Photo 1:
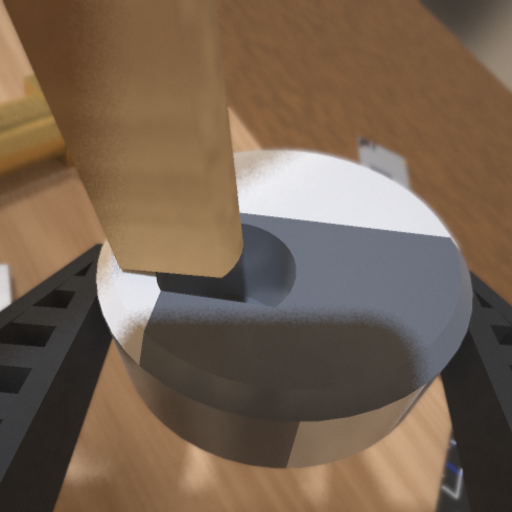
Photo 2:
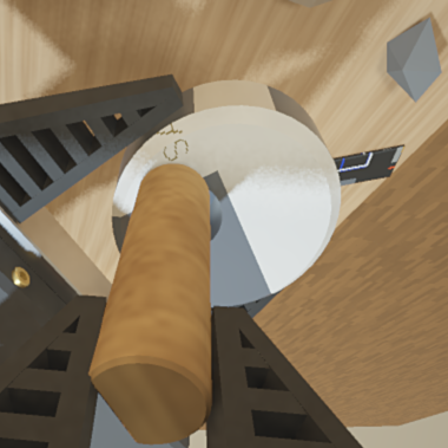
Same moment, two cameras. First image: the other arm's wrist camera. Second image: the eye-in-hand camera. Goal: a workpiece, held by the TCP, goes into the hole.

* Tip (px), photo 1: [181, 251]
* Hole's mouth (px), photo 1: [226, 266]
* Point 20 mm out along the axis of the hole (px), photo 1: [221, 104]
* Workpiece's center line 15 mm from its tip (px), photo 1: [150, 136]
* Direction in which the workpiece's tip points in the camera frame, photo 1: [0.09, 0.64, 0.76]
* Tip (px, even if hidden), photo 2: [172, 200]
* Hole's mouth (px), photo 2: [181, 219]
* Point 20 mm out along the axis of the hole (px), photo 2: [181, 275]
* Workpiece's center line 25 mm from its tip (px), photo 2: [164, 261]
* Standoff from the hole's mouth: 0.0011 m
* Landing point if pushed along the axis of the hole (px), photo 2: [172, 197]
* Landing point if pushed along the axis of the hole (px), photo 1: [182, 258]
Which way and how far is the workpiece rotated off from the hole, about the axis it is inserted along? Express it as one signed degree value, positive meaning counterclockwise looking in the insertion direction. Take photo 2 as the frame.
-2°
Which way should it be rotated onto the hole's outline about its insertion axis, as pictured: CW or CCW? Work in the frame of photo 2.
CCW
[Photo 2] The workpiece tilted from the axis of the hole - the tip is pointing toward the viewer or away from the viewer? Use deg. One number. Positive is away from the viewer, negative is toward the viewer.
5
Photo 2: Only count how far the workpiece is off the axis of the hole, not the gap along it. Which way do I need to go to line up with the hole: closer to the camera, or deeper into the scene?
Deeper into the scene.
